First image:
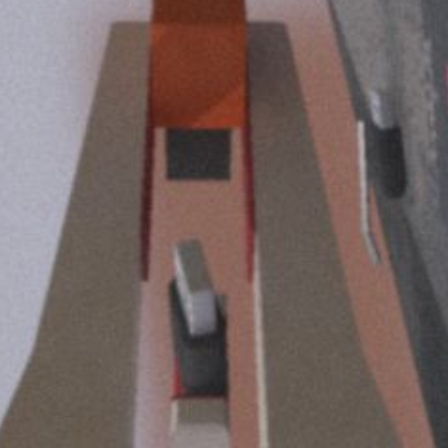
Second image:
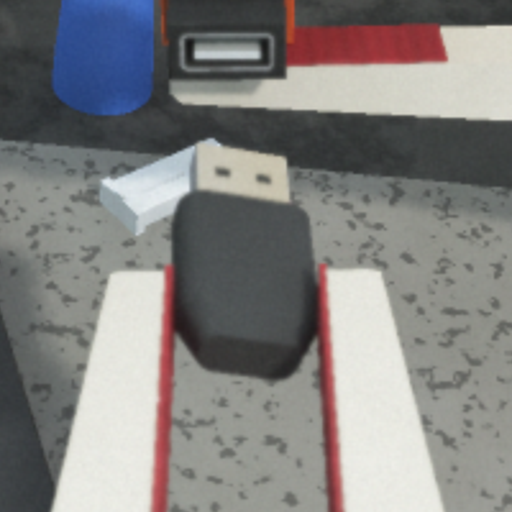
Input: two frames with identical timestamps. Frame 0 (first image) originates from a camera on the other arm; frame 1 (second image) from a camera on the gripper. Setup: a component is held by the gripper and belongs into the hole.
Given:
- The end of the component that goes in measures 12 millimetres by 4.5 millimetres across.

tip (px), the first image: x=193, y=265
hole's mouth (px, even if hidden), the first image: x=198, y=141
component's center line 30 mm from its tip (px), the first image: x=200, y=366
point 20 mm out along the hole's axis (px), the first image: x=198, y=223
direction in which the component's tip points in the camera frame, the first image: [-0.04, -0.77, -0.63]
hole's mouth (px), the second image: x=227, y=52
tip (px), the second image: x=237, y=162
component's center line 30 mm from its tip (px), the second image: x=246, y=319
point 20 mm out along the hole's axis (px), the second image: x=226, y=127
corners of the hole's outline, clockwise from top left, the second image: x=183, y=37, x=269, y=36, x=269, y=66, x=184, y=67
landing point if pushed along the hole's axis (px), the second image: x=237, y=47
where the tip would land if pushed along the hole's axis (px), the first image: x=193, y=148
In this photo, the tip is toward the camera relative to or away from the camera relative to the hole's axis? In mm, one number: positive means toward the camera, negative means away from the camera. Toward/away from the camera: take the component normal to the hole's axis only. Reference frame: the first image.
1.5
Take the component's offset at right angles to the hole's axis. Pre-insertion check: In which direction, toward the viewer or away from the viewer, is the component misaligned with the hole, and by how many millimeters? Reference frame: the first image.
Toward the viewer, 1.5 mm
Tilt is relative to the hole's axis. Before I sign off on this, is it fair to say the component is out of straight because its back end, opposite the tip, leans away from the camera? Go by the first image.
No
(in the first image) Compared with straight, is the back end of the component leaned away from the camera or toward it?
Toward the camera
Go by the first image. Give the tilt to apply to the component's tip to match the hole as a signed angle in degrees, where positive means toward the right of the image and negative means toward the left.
+2.5°
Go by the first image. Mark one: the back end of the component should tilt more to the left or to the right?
left
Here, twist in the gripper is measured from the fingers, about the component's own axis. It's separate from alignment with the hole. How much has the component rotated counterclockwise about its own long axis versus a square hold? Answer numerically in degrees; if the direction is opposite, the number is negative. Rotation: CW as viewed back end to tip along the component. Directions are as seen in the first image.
-13.6
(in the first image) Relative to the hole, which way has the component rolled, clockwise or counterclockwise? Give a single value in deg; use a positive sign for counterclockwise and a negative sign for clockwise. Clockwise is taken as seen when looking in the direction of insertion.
-13.6
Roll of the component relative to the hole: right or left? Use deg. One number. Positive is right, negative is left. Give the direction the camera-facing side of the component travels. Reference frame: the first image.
13.6
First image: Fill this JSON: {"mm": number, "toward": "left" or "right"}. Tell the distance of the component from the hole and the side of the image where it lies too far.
{"mm": 0.8, "toward": "left"}
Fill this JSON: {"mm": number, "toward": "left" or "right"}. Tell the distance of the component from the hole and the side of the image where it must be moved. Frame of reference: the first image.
{"mm": 0.8, "toward": "right"}
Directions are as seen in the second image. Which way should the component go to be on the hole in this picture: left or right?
left
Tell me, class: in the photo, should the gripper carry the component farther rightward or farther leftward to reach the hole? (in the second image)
It should carry it farther leftward.
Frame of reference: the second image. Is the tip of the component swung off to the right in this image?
No.
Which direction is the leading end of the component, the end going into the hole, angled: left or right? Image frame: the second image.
left
